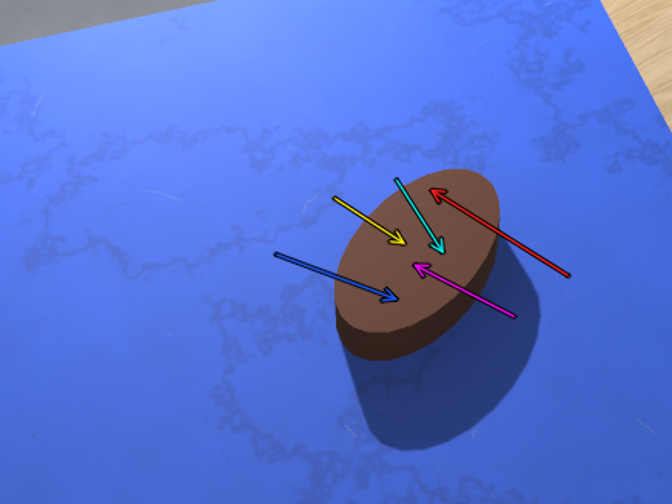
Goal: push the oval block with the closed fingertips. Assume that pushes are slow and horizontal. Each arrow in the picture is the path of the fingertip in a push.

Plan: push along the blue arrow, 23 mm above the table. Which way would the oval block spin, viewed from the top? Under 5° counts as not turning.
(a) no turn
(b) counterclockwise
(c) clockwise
b
